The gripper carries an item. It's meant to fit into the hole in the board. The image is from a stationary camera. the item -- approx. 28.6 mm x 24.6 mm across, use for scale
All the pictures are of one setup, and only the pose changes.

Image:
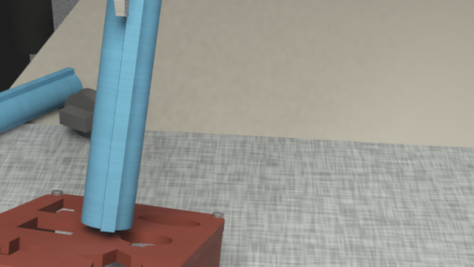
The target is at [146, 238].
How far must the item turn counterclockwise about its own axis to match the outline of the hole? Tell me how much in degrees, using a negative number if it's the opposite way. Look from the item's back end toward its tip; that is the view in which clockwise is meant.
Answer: -19.3
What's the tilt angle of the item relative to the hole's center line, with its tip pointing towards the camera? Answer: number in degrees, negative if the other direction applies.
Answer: -0.8
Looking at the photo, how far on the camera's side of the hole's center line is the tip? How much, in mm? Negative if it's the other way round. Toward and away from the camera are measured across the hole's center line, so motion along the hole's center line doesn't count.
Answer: -5.2
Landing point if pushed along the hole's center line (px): [106, 232]

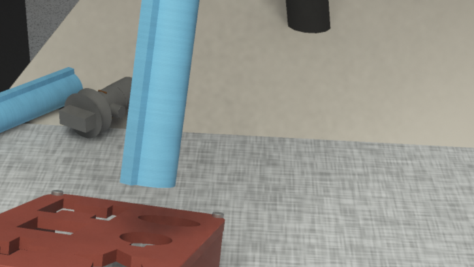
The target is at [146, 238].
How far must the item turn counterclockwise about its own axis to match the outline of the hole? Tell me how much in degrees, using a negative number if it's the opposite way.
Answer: 25.3
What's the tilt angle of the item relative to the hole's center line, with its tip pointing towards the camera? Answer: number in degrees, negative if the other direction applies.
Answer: 0.7
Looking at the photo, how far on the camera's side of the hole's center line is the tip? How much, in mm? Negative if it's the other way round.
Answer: 11.1
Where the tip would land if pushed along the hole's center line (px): [143, 243]

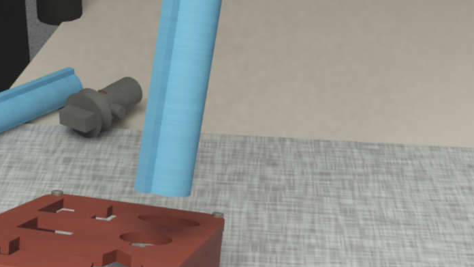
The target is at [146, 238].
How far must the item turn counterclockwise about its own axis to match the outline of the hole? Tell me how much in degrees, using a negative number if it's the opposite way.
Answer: 31.2
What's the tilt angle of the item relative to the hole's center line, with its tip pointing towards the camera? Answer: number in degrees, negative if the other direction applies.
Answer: -0.8
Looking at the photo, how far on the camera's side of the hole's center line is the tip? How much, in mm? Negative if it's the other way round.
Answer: 7.6
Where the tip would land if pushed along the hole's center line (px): [159, 243]

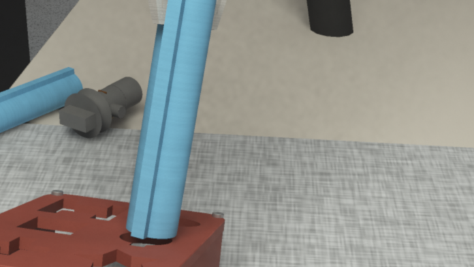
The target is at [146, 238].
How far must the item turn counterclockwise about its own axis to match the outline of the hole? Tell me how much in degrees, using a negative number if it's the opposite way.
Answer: 8.5
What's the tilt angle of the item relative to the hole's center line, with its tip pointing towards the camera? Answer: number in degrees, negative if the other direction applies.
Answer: -3.3
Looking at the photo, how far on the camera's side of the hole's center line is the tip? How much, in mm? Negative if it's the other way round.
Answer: -1.9
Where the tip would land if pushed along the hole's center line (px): [150, 237]

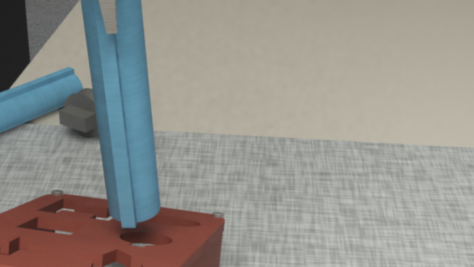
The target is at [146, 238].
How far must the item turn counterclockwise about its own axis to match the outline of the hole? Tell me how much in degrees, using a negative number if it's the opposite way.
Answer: -6.6
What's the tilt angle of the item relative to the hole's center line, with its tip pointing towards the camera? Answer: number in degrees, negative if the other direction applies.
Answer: -21.9
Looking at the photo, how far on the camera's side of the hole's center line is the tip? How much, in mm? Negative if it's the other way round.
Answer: -1.3
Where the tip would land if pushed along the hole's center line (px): [132, 236]

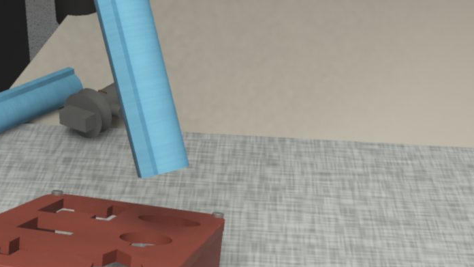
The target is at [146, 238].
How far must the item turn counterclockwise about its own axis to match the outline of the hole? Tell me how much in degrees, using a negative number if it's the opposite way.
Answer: 11.7
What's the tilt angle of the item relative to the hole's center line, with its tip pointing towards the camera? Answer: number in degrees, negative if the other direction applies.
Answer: 6.3
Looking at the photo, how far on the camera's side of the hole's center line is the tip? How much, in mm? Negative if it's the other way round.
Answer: 4.3
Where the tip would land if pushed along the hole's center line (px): [157, 241]

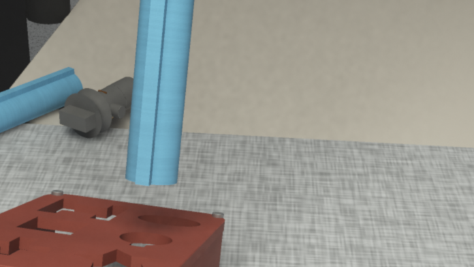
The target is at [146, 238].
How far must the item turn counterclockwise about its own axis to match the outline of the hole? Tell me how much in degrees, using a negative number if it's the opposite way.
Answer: 0.0
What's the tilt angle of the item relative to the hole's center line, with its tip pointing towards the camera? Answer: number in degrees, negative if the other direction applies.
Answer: 0.0
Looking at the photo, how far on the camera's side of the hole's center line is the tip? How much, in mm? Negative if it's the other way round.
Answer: 0.0
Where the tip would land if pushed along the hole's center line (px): [146, 238]
